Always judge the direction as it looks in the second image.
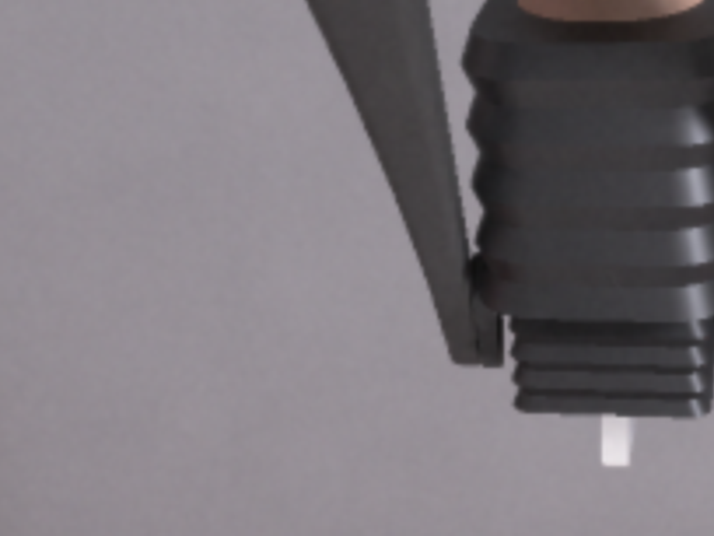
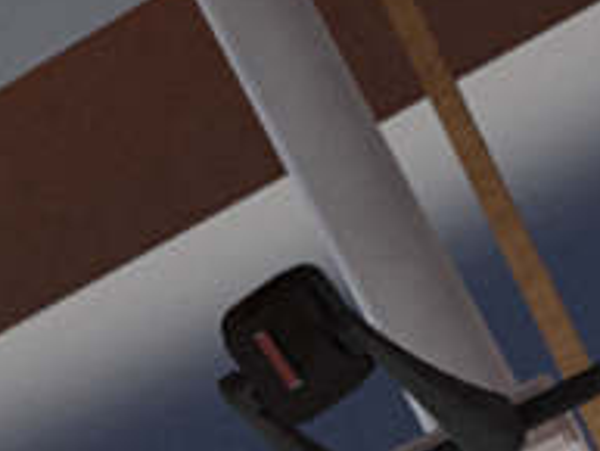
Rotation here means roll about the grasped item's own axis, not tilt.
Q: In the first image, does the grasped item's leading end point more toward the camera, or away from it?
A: away

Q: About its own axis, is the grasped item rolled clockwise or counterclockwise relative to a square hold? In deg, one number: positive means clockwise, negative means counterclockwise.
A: -7

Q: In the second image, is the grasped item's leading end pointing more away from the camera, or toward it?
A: toward

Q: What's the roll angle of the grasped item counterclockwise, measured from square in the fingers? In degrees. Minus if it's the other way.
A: 7
